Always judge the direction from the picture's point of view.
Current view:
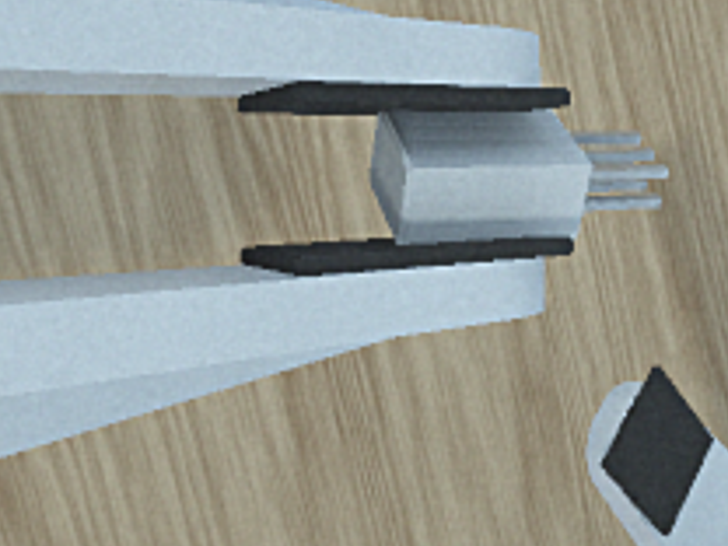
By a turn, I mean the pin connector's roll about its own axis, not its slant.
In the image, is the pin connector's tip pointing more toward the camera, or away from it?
away
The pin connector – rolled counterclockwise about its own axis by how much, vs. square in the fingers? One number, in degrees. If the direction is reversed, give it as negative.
-30.7
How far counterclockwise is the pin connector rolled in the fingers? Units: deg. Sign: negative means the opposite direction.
-30.7
